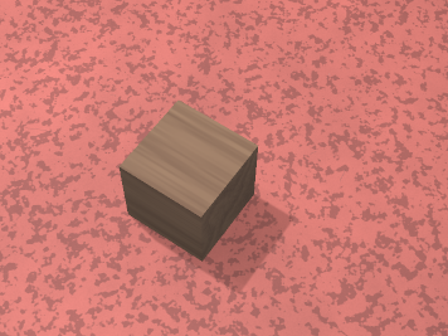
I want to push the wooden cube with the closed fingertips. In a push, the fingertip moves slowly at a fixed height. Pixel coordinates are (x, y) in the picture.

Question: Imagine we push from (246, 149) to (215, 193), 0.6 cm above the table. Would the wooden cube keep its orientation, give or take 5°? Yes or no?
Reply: No
